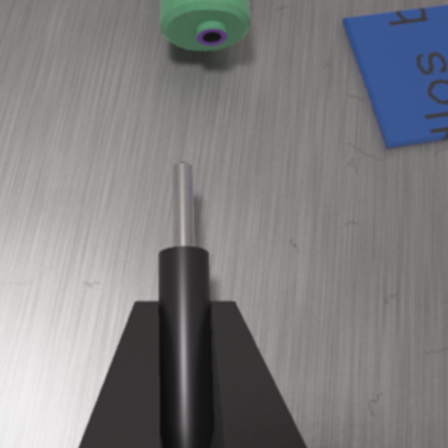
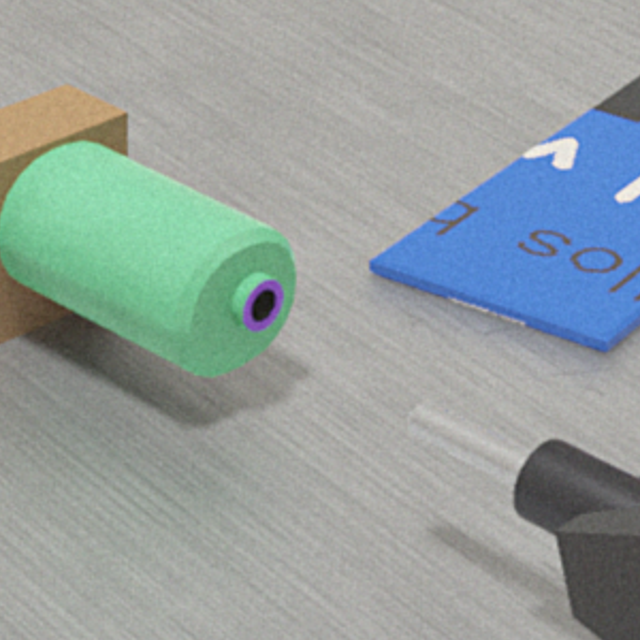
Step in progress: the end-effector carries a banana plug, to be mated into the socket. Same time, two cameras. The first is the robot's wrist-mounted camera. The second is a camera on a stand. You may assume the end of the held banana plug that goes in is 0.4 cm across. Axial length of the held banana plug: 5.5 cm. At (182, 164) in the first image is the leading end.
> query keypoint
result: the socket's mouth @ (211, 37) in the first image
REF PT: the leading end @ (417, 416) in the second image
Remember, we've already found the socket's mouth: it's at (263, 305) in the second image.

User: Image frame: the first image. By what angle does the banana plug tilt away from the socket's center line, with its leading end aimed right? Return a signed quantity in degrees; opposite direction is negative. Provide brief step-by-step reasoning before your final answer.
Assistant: Leading end at (182, 164)
50 mm back along its center line: (186, 441)
If it were straight, that would be at (189, 441)
The difference has a component of 2.5 px left
At about 6.07 px/mm, that's 2.5 / 6.07 = 0.4 mm
Its back end leans asin(0.4 / 50) = 0° that way
Answer: 0
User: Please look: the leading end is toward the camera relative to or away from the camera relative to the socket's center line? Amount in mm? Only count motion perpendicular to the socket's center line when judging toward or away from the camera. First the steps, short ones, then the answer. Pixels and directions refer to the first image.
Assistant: The first image: leading end at (182, 164), socket at (211, 37)
The second image: leading end at (417, 416), socket at (263, 305)
Let g be the gap along the axis, d the offset away from the first image's camera, and s the offset to the right in the first image
s ≈ -6.9 mm
In the first image it looks 24.0 mm out along the axis: 0.83 g + 0.56 d + 0.01 s = 24.0
In the second image it looks 3.2 mm across the axis (down is positive): 0.71 d - 0.71 s = 3.2
Solving: g = 30.6 mm, d = -2.4 mm
Answer: Toward, 2.4 mm
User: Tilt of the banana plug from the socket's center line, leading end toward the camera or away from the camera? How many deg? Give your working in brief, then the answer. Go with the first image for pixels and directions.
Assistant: If it were straight, the banana plug would be seen about 66° from end-on
It's seen about 65° from end-on
Its back end leans 66 - 65 = 1° toward the camera, so its leading end points away from the camera
Answer: Away, 1°
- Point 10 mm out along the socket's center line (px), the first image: (213, 77)
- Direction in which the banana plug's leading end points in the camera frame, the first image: [0.00, -0.91, 0.42]
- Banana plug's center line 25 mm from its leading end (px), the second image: (592, 504)
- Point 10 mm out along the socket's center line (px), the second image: (325, 336)
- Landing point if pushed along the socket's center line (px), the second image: (218, 315)
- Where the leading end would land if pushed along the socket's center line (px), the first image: (179, 32)
